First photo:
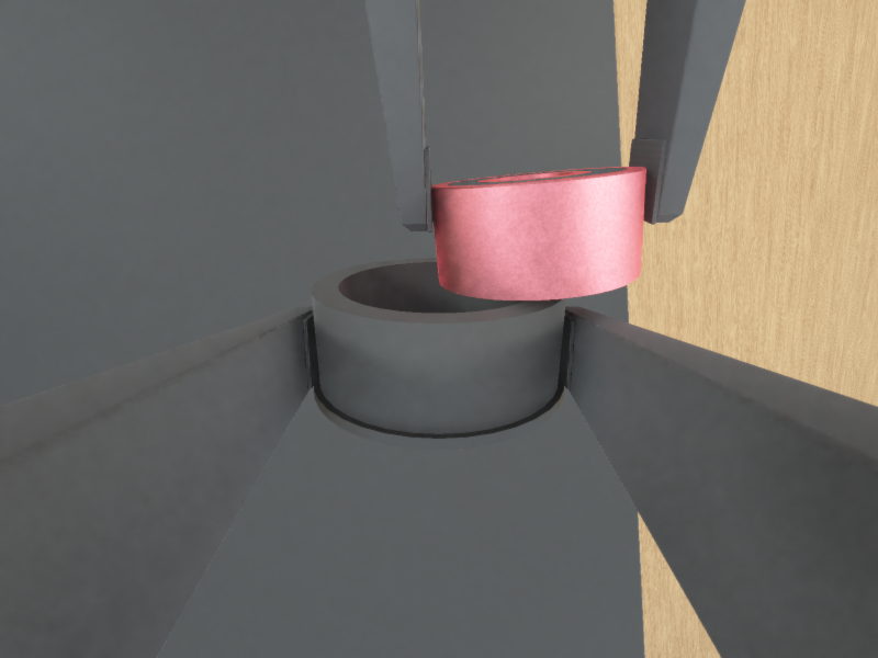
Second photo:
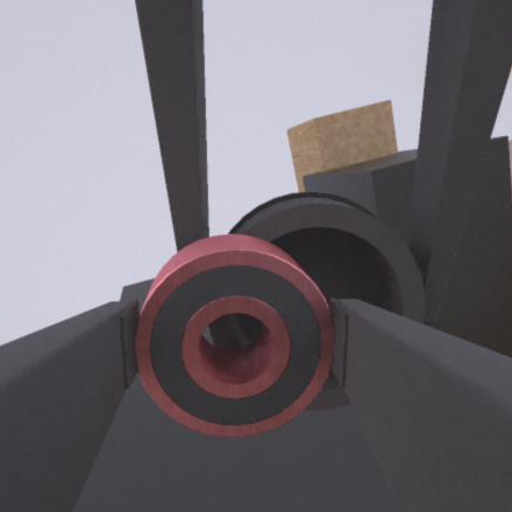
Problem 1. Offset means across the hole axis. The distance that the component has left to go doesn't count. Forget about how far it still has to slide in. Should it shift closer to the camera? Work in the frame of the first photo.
Yes
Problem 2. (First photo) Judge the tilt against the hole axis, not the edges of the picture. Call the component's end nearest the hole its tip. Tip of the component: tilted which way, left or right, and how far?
5.3° to the right
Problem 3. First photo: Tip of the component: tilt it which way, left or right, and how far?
5.3° to the left
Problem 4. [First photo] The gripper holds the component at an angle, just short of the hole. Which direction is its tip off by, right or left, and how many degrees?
Right, 5.3 degrees
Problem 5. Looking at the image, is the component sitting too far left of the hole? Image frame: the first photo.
No
